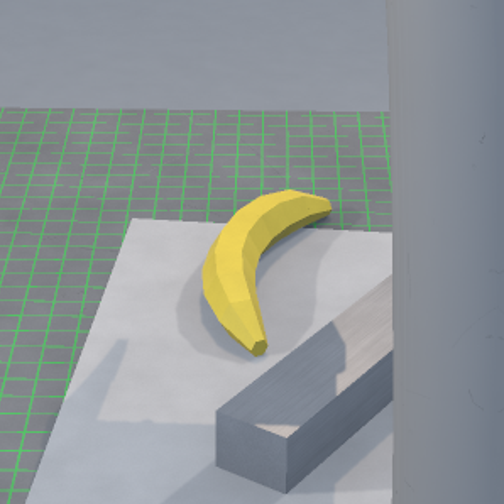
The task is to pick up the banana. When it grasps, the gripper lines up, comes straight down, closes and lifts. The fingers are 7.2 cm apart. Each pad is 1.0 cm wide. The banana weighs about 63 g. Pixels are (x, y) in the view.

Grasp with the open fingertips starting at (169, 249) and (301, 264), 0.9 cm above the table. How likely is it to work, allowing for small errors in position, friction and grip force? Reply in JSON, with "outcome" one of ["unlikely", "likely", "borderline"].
{"outcome": "likely"}
